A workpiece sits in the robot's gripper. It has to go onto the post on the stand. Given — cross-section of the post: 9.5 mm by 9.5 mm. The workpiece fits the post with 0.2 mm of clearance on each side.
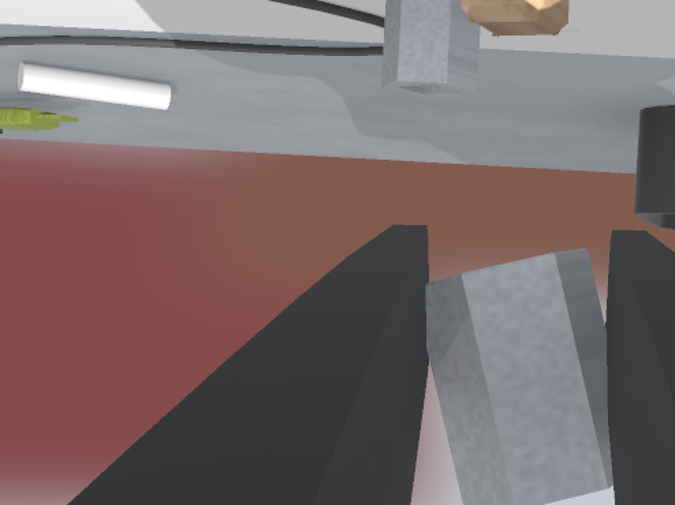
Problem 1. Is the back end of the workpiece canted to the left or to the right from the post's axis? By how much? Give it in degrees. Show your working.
Leading end at [500, 267]
20 mm back along its center line: [541, 443]
If it were straight, that would be at [490, 447]
The difference has a component of 50.4 px to the right
At about 9.02 px/mm, that's 50.4 / 9.02 = 5.6 mm
Its back end leans asin(5.6 / 20) = 16° that way, so its leading end points to the left
Answer: Right, 16 degrees

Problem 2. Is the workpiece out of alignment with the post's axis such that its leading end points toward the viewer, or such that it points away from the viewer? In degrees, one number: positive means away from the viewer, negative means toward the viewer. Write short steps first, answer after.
If it were straight, the workpiece would be seen about 89° from end-on
It's seen about 88° from end-on
Its back end leans 89 - 88 = 1° toward the viewer, so its leading end points away from the viewer
Answer: +1

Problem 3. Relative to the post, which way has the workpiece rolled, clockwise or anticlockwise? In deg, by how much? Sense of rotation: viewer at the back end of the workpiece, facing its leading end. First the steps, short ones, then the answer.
Across its leading end, its midline runs from [433, 283] to [571, 249]
Matched to the post, that would run from [431, 283] to [573, 249]
So it's rolled about 4° anticlockwise
Answer: Anticlockwise, 4 degrees

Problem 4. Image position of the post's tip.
[514, 28]

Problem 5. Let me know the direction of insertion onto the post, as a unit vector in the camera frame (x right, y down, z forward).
[0.06, -1.00, -0.04]

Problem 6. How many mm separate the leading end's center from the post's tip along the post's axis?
26.1 mm

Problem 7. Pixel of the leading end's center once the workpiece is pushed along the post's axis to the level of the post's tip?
[514, 28]
